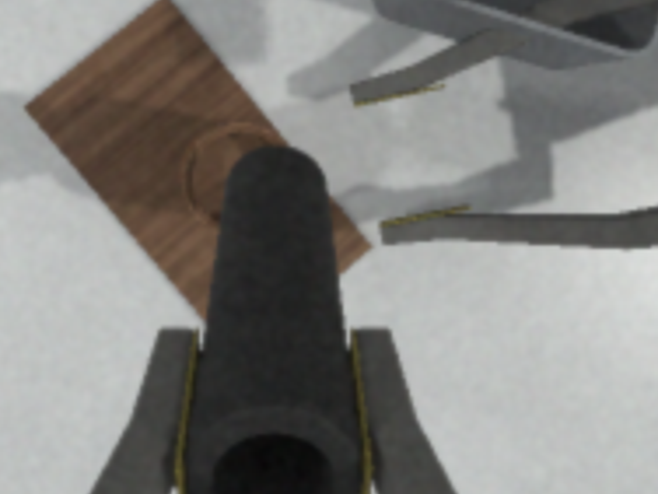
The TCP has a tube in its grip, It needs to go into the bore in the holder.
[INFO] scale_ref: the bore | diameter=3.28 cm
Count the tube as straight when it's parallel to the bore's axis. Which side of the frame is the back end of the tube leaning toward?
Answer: Left

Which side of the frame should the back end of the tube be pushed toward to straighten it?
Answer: Right

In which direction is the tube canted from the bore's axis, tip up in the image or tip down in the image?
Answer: Up

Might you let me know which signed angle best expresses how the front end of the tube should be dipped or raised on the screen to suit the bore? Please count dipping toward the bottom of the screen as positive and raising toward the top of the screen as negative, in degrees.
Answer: +21°

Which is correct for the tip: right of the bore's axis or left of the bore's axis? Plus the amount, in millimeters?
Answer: Right, 7.4 mm

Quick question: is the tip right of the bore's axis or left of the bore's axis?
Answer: Right
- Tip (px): [276, 192]
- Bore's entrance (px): [241, 180]
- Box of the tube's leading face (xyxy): [224, 144, 327, 237]
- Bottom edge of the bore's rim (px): [241, 228]
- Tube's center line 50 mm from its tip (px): [275, 281]
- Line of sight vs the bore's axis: 6 degrees
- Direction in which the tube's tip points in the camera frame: [0.00, -0.36, 0.93]

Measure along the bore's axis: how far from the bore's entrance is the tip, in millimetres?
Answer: Unclear from nearly end-on: roughly 28 to 58 mm. A side view would help.
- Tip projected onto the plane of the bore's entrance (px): [262, 184]
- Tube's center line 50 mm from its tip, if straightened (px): [304, 207]
